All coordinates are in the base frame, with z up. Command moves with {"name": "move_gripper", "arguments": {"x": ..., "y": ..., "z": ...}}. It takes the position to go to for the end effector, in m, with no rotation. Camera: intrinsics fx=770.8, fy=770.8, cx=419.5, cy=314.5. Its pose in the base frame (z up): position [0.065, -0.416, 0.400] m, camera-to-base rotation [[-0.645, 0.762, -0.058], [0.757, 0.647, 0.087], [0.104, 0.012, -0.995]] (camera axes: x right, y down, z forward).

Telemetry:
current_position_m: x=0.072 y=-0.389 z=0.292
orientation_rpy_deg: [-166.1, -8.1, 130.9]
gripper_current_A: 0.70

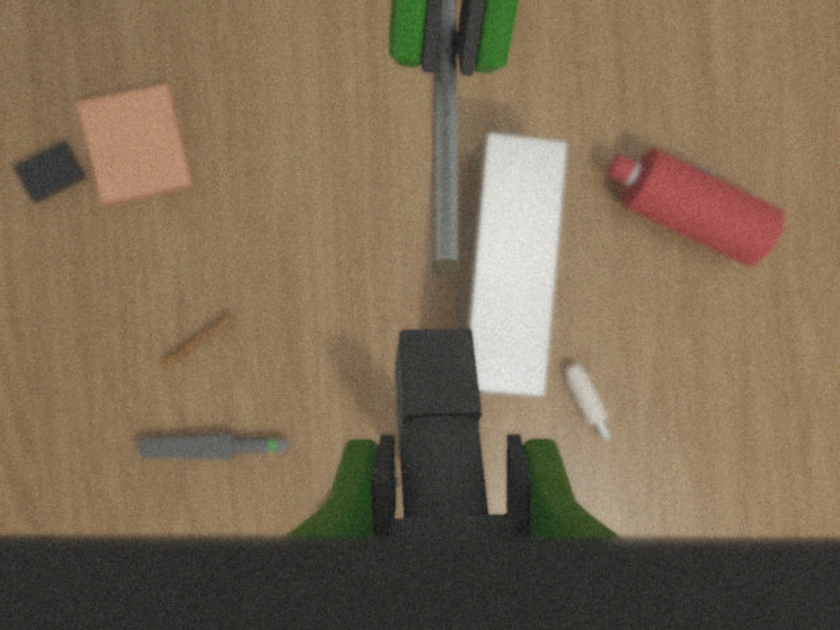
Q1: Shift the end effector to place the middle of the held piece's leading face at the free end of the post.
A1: {"name": "move_gripper", "arguments": {"x": 0.062, "y": -0.396, "z": 0.298}}
